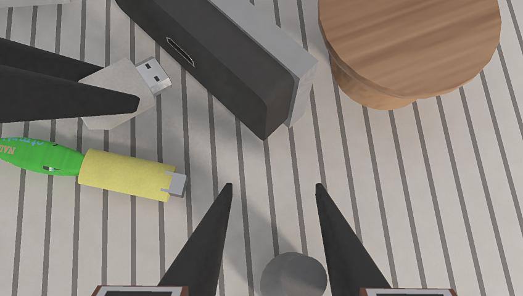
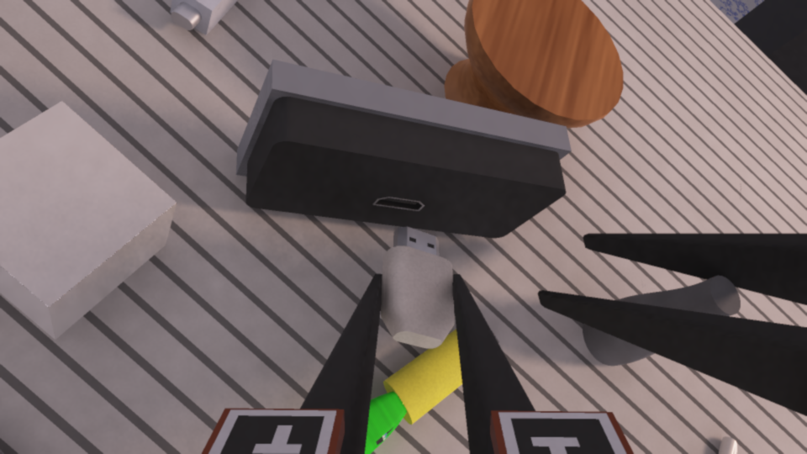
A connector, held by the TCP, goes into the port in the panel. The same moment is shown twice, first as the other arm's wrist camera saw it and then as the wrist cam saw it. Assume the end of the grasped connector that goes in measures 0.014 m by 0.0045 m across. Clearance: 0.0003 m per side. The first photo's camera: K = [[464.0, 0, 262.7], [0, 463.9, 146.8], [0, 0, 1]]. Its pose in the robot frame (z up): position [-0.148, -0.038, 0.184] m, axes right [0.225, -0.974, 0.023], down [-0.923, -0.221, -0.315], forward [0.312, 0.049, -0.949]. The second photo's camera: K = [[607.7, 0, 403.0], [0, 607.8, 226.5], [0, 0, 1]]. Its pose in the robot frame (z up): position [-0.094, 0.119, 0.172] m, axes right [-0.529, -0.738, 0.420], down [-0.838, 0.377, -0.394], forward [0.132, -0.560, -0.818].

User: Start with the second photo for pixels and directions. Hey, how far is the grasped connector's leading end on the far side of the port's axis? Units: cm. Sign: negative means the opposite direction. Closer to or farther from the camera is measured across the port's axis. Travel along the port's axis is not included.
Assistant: -0.1
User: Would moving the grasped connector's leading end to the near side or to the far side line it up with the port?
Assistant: far side
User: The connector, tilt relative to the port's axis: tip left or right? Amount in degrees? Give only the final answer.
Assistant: right, 4°
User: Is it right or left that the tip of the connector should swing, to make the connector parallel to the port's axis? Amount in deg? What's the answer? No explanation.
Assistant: left, 4°
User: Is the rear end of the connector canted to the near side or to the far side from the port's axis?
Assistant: near side
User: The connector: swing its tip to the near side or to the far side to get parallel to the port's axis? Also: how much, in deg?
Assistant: near side, 12°
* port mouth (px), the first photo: (180, 50)
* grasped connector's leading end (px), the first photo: (162, 70)
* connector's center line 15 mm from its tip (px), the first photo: (127, 88)
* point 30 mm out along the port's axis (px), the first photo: (121, 99)
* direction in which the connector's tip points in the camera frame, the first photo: [0.79, -0.50, 0.34]
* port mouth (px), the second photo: (400, 203)
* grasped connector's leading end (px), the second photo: (417, 234)
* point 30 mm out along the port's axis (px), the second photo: (407, 296)
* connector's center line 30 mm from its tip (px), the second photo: (417, 325)
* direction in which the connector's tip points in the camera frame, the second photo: [0.02, -0.81, 0.58]
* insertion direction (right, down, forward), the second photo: [-0.07, -0.91, 0.40]
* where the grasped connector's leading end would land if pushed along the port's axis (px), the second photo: (415, 200)
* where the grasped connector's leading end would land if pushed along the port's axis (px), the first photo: (184, 51)
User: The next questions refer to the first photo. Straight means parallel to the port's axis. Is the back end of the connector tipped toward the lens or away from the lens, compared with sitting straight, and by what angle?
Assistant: Toward the lens, 3°
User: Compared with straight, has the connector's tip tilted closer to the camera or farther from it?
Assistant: Farther from the camera.
